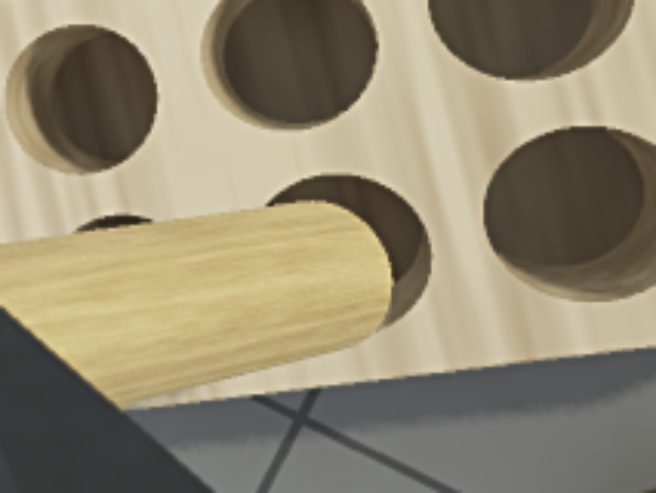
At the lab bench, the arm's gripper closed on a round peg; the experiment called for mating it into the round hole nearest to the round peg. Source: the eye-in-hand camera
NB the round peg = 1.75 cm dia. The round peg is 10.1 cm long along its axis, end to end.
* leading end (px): (317, 275)
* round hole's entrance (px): (337, 255)
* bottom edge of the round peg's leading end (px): (316, 349)
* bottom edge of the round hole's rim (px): (335, 336)
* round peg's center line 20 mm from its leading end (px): (210, 296)
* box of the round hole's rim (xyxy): [249, 173, 431, 336]
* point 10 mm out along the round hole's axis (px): (336, 265)
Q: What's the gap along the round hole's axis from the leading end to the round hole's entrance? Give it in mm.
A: Can't tell exactly when looking along the axis: probably 2 to 21 mm. A side view would settle it.
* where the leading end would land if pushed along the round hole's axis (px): (321, 257)
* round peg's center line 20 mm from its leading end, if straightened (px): (310, 303)
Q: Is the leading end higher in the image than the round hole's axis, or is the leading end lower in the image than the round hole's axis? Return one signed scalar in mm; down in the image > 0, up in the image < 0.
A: 0
